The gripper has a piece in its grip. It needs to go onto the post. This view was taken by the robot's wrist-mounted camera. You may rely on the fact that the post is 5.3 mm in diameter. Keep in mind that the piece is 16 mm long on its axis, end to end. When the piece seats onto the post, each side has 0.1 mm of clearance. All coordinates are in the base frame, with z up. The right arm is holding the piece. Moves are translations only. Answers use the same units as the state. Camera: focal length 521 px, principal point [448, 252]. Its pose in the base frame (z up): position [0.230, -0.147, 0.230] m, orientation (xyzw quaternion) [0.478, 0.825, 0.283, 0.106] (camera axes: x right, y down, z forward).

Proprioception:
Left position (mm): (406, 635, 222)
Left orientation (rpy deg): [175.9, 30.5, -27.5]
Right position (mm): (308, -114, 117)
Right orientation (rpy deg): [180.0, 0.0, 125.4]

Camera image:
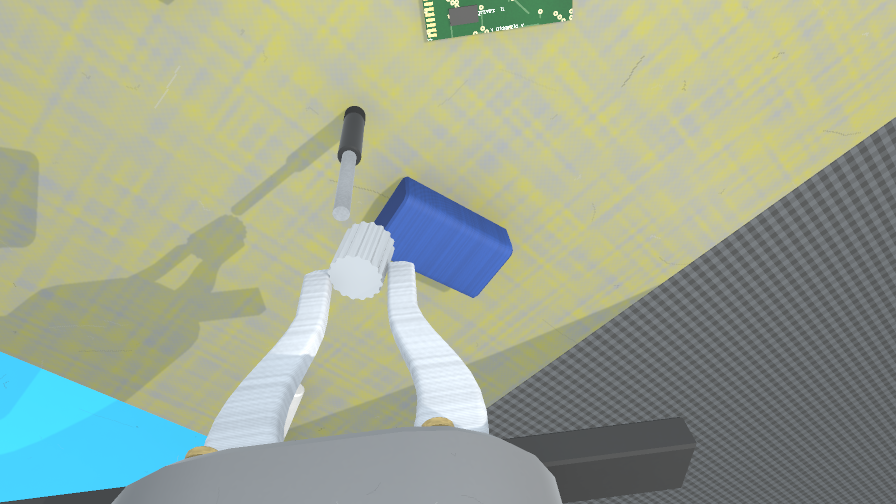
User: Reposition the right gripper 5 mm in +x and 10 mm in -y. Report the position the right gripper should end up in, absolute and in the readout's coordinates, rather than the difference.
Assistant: (313, -124, 117)

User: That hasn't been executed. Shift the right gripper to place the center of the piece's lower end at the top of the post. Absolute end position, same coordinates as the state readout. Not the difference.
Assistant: (314, -121, 98)
